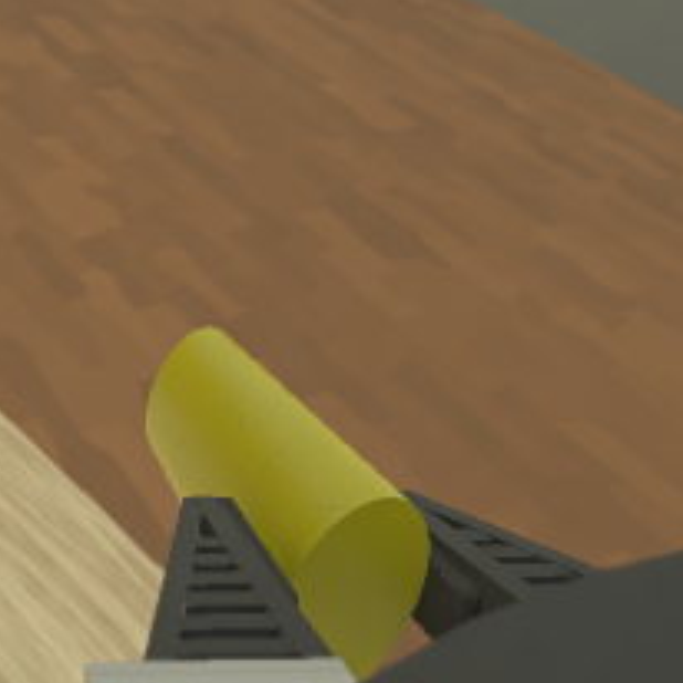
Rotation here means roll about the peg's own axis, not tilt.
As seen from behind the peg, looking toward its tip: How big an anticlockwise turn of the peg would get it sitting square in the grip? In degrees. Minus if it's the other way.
19
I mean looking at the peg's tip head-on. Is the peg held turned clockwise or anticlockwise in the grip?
anticlockwise
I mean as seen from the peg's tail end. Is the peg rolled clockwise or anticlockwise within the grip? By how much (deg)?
clockwise, 19°
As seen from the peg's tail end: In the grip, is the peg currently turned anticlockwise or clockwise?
clockwise
